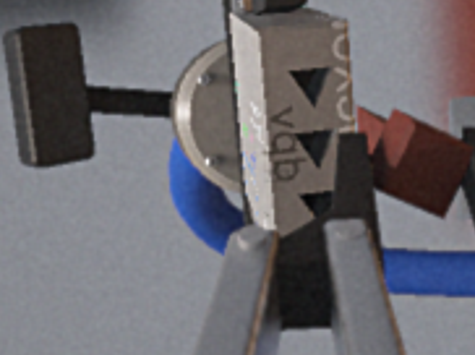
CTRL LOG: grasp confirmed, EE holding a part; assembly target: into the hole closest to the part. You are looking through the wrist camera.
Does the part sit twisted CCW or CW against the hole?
It sits twisted 30° CW.
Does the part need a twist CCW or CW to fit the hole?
It needs a 30° twist CCW.
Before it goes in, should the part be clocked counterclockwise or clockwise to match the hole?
counterclockwise
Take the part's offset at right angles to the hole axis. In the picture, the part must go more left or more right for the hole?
More left
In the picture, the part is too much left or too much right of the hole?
Too much right
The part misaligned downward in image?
Yes
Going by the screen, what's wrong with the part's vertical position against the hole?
It's low
